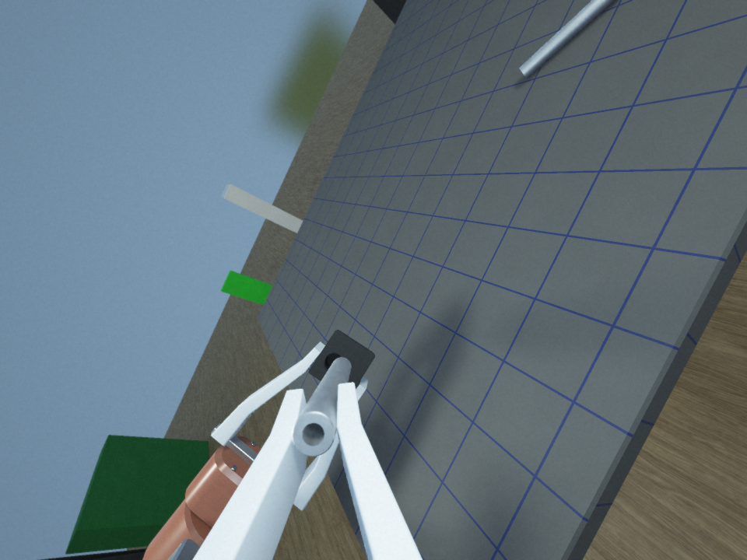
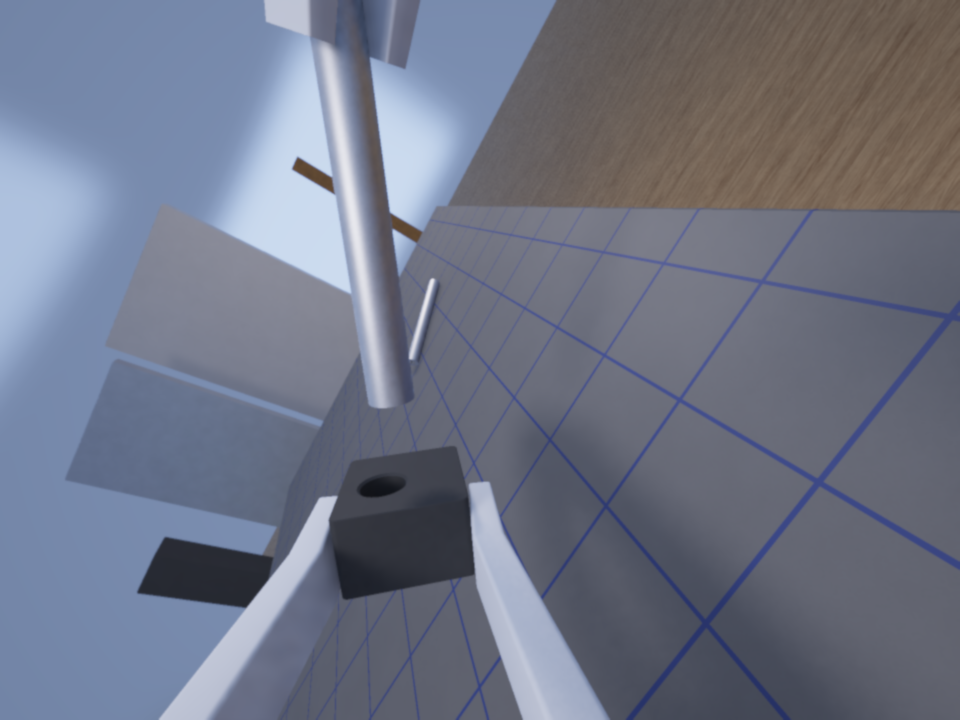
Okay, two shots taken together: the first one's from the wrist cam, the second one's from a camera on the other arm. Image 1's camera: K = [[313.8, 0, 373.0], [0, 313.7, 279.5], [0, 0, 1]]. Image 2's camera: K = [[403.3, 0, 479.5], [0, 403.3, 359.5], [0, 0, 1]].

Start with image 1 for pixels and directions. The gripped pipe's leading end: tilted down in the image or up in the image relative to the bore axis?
Up
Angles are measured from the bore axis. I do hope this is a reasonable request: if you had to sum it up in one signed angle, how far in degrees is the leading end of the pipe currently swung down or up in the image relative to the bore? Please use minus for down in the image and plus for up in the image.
+3°
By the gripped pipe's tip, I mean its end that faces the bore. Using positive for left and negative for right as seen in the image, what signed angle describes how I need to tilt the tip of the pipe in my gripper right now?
2°
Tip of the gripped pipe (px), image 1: (341, 367)
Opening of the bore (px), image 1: (333, 363)
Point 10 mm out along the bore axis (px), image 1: (333, 364)
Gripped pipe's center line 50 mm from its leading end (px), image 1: (334, 382)
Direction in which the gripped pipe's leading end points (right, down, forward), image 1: [-0.03, 0.10, 0.99]
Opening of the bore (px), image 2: (382, 484)
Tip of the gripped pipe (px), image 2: (391, 399)
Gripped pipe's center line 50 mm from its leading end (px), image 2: (367, 234)
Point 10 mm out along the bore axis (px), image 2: (378, 454)
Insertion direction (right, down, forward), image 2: [0.10, 0.98, 0.18]
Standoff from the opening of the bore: 26.0 mm
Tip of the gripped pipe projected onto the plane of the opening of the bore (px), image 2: (402, 476)
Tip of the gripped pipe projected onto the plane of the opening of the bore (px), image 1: (342, 363)
